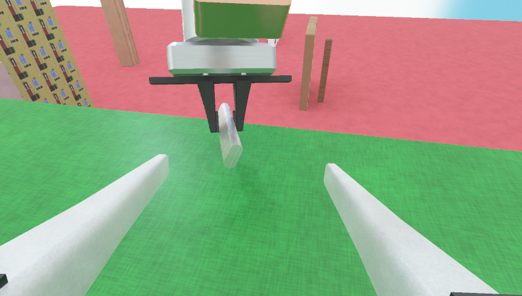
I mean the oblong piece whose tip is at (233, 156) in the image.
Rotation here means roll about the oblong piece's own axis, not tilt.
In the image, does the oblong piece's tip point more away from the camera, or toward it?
toward
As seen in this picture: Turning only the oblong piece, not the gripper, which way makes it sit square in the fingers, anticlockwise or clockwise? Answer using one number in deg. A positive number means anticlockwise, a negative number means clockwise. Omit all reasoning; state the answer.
25
